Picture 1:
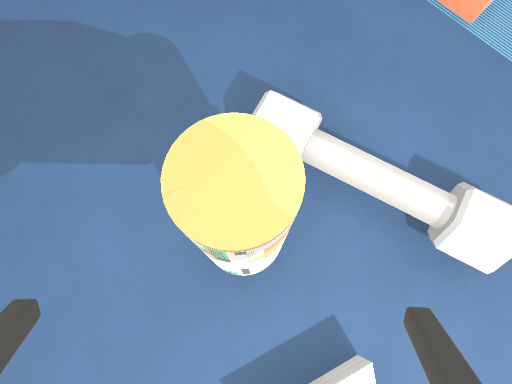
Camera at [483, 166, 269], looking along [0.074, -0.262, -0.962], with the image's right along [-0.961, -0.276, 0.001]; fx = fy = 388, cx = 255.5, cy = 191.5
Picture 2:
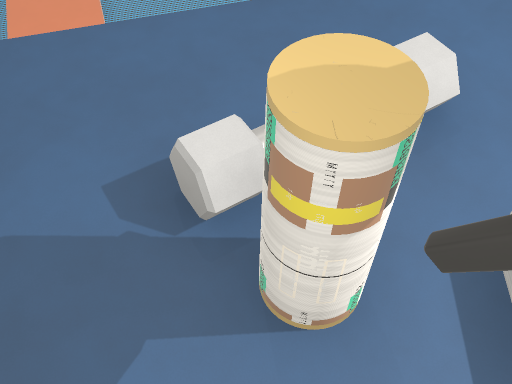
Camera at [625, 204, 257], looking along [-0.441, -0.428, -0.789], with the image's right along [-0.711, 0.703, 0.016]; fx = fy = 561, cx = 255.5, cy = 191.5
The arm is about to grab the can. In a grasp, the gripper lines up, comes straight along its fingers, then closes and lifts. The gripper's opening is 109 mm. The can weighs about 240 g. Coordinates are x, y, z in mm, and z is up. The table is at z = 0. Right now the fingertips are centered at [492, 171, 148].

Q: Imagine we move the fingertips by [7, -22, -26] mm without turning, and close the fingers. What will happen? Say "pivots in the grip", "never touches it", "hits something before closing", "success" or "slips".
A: slips

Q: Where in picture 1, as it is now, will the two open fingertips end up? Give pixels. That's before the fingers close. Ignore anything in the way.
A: [84, 242] and [371, 248]

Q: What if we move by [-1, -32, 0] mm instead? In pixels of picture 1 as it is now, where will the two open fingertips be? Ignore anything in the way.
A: [84, 206] and [424, 213]

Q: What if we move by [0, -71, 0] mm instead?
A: [125, 102] and [440, 108]

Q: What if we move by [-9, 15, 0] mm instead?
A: [45, 369] and [426, 378]

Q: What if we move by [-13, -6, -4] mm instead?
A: [92, 299] and [445, 306]

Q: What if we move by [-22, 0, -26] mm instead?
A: [135, 324] and [439, 330]

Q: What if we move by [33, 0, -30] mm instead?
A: [1, 281] and [289, 287]

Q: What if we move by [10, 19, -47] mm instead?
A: [59, 345] and [329, 351]

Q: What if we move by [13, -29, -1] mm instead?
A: [40, 204] and [378, 211]
